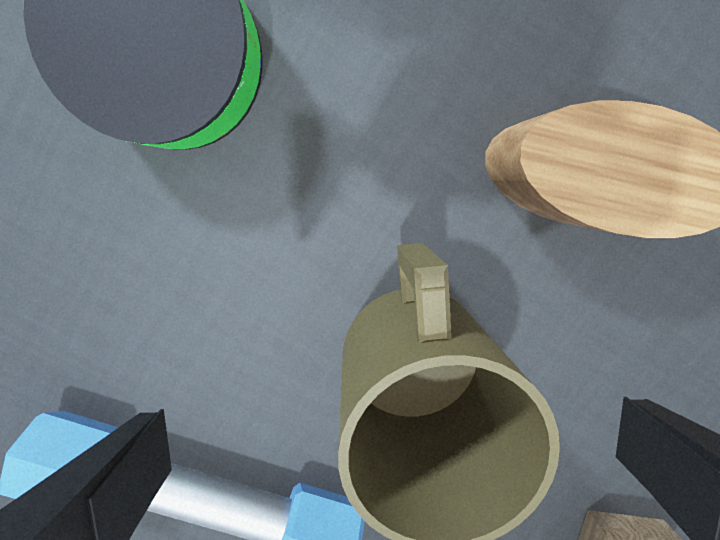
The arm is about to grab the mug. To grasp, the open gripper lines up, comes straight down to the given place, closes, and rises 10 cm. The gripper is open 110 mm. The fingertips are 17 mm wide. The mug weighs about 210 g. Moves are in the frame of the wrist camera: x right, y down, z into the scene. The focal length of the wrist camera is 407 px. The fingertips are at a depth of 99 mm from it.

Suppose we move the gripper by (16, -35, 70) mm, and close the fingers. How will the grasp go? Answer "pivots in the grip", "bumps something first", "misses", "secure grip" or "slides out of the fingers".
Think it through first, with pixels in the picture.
Open fingertips: (285, 284) and (550, 278)
Their height above the table: 50 mm
Way in: clear.
The fingers overlap it by 25 mm from their tips.
Width at the pads: 12 mm
Once gripped, the pads press on it head-on.
Weight: about 210 g
Center of mass: (423, 376), 51 mm horizontally from the middle of where it's gripped
The pads can hold that.
Answer: secure grip
